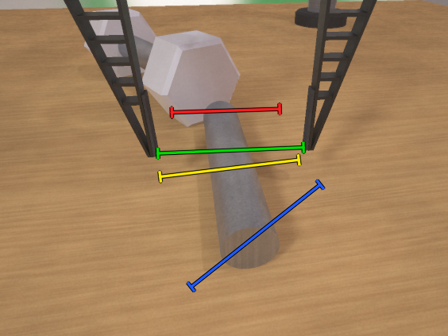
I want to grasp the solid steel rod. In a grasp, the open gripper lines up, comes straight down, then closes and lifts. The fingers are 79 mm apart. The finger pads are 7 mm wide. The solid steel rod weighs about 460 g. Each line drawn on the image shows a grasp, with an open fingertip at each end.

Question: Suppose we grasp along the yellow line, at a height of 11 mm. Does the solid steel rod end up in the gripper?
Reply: Yes.
